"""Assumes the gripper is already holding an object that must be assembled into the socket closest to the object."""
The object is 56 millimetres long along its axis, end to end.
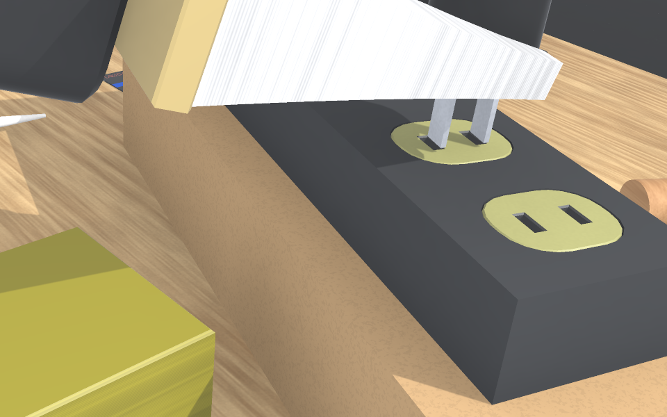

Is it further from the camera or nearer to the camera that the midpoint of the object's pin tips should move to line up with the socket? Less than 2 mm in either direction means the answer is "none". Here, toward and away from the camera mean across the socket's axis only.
further

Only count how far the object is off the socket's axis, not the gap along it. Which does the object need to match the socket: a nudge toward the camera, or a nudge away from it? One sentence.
It needs a nudge away from the camera.

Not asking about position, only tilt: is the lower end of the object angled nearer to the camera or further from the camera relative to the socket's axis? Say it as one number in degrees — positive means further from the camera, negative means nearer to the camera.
2.0

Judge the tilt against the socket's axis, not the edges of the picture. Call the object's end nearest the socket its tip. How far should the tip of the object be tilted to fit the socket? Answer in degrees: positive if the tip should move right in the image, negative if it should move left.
+1.6°

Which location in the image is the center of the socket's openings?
x=451, y=140

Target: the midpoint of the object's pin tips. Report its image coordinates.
x=457, y=140

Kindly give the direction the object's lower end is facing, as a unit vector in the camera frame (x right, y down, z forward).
[-0.13, 0.85, 0.51]

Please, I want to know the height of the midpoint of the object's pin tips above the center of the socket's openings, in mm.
1.5 mm

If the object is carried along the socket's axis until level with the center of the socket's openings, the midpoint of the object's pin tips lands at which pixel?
x=456, y=145
